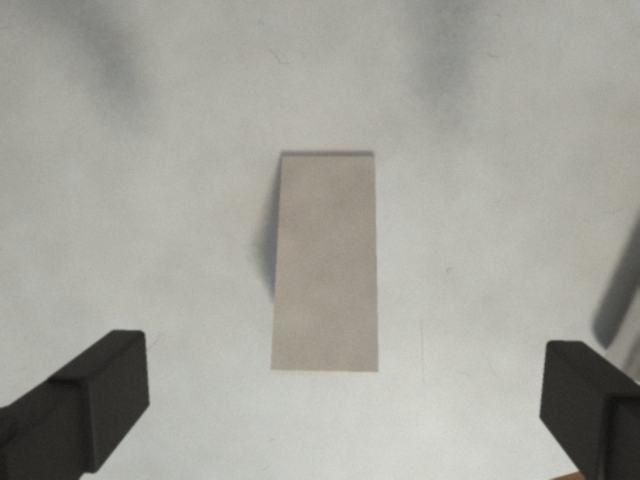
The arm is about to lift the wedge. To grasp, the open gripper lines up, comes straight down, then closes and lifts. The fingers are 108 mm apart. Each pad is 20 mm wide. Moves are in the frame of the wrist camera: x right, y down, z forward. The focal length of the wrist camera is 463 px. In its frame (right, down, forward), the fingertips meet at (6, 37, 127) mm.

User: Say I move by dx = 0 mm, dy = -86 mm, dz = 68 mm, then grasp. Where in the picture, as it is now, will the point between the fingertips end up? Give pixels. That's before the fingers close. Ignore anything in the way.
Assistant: (333, 123)

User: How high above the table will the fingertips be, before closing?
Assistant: 16 mm

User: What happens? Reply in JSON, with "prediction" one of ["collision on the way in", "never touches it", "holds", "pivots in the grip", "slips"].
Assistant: {"prediction": "never touches it"}

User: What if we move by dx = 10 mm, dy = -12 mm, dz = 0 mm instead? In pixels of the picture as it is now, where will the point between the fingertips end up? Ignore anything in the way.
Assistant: (378, 330)

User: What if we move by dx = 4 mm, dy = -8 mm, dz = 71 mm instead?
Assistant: (342, 308)

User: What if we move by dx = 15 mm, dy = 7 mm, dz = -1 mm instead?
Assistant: (395, 400)

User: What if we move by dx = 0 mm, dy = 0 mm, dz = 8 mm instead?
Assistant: (339, 368)
